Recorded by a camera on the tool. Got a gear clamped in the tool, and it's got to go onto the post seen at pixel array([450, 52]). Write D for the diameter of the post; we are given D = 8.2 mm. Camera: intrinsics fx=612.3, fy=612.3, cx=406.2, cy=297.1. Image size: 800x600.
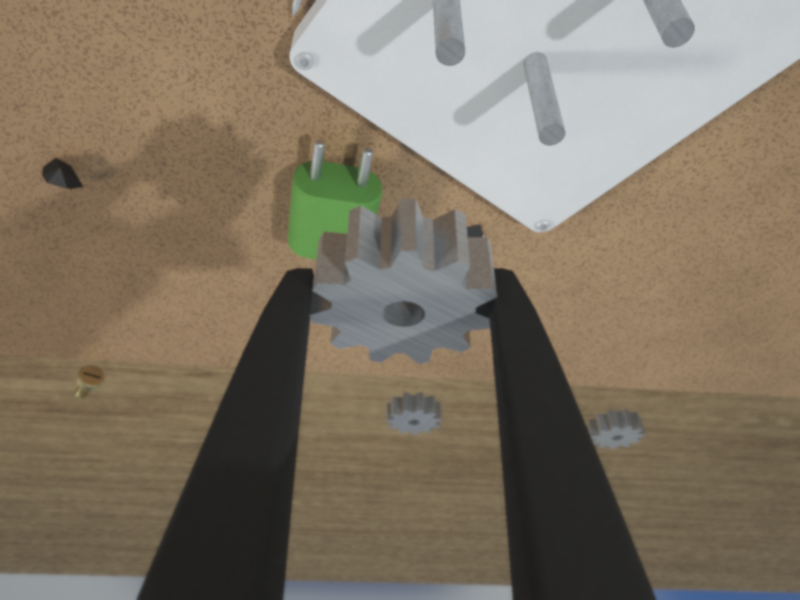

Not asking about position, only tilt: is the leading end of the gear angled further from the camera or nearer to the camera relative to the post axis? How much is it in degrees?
0 degrees
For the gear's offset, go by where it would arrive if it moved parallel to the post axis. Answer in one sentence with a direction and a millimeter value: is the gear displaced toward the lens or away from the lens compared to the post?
It is displaced 10 mm away from the lens.
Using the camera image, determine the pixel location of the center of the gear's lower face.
x=403, y=263
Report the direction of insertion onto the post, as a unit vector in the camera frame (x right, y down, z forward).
[0.00, -0.79, 0.61]
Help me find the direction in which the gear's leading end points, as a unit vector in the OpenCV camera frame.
[0.00, -0.79, 0.61]
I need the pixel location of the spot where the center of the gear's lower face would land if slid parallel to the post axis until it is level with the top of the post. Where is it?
x=404, y=87
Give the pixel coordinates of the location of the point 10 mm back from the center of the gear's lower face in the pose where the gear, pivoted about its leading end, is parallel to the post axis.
x=403, y=300
